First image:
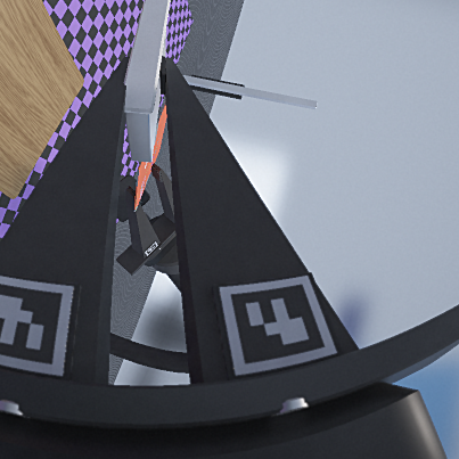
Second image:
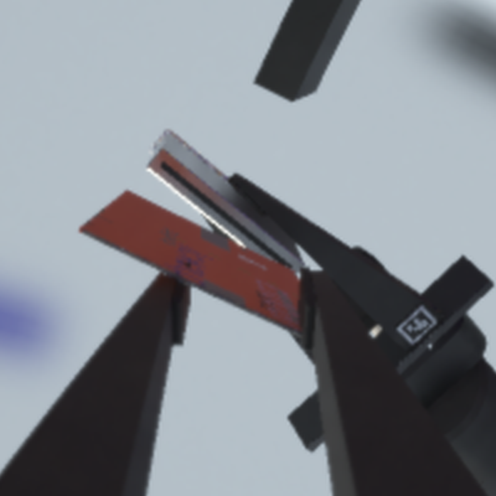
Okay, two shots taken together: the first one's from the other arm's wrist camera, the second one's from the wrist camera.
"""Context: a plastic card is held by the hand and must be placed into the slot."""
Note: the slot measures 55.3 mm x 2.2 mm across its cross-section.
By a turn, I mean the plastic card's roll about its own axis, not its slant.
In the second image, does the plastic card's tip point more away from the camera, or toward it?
Away
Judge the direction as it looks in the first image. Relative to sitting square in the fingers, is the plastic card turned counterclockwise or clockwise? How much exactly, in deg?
Counterclockwise, 24 degrees
